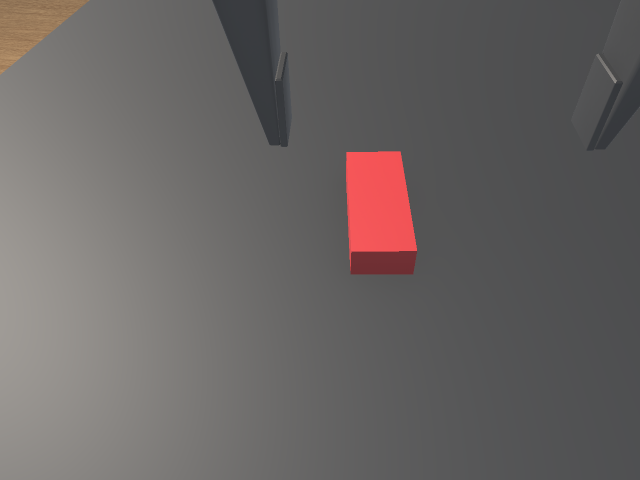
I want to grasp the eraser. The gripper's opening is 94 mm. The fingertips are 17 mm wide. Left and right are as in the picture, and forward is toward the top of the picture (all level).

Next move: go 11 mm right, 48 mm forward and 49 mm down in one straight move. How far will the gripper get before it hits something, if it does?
About 55 mm
